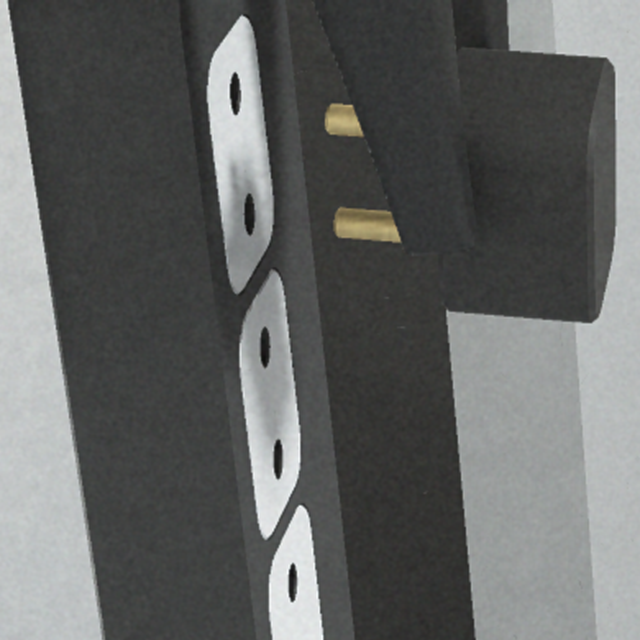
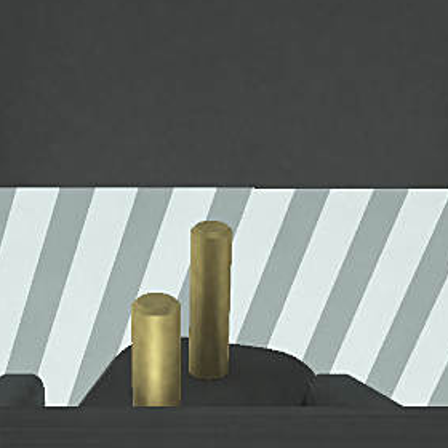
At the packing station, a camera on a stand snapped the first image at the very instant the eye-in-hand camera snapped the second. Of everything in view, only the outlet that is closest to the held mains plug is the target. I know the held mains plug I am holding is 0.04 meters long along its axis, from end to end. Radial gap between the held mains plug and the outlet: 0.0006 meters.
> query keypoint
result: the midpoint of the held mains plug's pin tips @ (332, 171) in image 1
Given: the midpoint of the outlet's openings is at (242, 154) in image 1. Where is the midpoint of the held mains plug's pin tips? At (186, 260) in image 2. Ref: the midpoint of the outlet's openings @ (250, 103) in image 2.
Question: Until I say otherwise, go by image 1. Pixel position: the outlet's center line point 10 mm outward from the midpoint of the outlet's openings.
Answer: (308, 153)
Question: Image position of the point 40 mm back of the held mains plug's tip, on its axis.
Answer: (604, 192)
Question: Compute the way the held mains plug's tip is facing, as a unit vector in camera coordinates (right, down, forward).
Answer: [-0.99, -0.09, 0.14]
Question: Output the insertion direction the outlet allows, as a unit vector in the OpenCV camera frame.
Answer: [-0.98, -0.01, 0.18]
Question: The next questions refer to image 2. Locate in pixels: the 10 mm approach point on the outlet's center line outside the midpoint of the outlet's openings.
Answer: (247, 213)
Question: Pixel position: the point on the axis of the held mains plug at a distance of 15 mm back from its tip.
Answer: (184, 396)
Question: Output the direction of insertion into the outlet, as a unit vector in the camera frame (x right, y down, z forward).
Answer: [0.00, -0.92, -0.39]
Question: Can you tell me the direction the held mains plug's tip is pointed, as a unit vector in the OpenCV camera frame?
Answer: [0.01, -0.88, -0.48]
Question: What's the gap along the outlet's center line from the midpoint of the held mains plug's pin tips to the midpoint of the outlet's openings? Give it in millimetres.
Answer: 15 mm
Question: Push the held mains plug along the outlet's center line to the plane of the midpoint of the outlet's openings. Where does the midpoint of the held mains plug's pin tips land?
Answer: (187, 101)
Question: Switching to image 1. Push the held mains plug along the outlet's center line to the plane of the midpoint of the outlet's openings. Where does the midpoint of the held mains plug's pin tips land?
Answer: (234, 172)
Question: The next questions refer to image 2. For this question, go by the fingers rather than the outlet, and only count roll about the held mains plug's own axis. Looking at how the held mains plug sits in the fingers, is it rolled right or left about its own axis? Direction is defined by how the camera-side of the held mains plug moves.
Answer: left
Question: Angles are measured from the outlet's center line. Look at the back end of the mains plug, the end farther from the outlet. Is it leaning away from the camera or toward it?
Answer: Away
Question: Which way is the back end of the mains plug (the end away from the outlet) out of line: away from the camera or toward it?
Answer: Away from the camera
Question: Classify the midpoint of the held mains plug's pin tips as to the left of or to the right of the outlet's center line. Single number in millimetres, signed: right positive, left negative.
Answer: -6
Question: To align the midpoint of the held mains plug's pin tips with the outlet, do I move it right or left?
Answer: right
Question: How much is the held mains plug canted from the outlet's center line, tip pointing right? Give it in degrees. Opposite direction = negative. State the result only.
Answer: 0
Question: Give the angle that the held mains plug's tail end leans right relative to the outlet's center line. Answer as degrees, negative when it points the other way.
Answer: 0
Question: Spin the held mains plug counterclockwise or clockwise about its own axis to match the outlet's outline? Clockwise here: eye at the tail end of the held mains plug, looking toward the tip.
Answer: clockwise
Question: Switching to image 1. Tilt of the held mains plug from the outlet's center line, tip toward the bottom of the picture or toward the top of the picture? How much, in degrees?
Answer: up, 5°
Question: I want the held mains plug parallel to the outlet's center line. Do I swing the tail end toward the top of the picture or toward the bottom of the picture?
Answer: up
